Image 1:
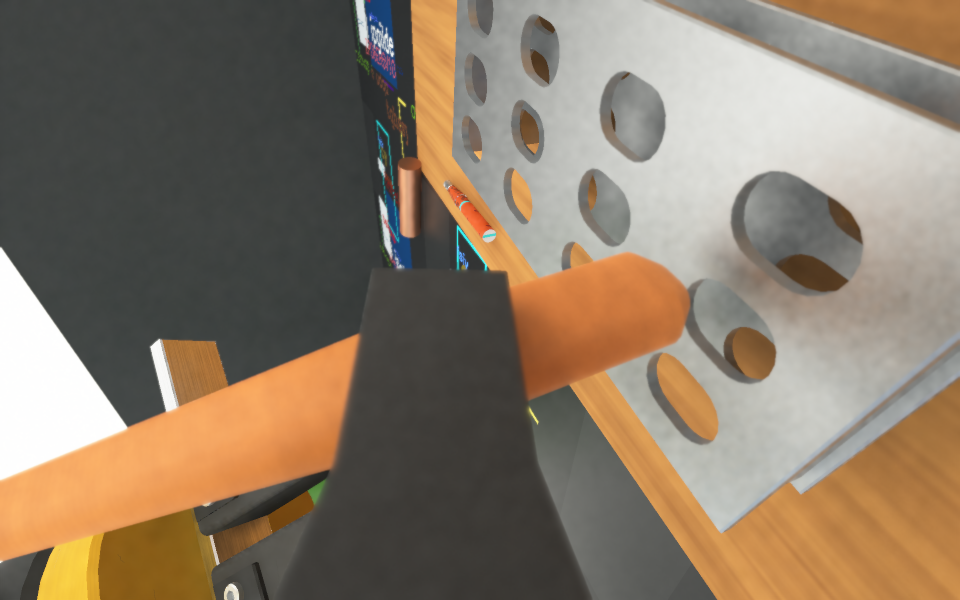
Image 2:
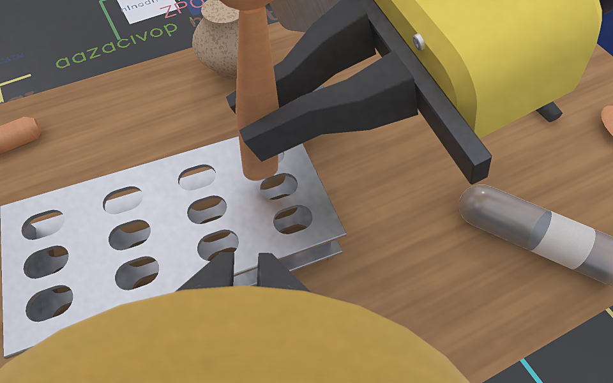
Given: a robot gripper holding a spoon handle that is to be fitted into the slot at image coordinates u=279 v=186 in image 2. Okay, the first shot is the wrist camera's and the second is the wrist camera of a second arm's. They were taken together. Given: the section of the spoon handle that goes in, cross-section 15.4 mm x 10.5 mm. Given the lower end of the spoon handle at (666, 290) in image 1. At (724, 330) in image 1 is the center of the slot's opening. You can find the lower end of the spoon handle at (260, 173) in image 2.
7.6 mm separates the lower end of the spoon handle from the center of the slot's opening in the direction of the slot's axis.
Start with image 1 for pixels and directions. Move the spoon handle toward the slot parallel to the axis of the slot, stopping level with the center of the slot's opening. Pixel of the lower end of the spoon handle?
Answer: (706, 279)
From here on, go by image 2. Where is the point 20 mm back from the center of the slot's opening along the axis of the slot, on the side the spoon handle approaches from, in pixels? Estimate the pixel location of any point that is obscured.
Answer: (276, 160)
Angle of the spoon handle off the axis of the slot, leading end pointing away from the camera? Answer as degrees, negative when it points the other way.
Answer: 1.7
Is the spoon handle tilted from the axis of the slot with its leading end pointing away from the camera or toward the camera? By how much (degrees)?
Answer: away, 1.7°
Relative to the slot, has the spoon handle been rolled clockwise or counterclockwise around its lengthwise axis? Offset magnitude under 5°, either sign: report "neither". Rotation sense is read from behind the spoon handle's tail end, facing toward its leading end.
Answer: neither
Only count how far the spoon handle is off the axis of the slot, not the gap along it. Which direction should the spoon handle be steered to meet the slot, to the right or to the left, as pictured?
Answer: It should be steered to the right.
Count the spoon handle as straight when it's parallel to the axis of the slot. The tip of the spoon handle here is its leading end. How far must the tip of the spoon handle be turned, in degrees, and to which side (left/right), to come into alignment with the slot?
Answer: 2.9 degrees, right
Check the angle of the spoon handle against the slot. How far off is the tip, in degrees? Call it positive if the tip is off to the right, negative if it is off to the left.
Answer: -2.9°
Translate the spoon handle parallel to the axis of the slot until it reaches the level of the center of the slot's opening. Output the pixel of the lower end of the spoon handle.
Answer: (262, 182)
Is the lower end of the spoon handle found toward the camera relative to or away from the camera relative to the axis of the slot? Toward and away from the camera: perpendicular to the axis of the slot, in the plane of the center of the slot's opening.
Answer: away
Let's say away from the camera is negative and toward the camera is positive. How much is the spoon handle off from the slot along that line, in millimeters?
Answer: -2.8 mm
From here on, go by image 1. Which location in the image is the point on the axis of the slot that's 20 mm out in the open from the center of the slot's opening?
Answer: (611, 365)
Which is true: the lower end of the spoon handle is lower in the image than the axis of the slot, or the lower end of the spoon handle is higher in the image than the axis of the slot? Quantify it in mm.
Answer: higher, 7.9 mm
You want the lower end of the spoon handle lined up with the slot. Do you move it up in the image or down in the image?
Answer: down
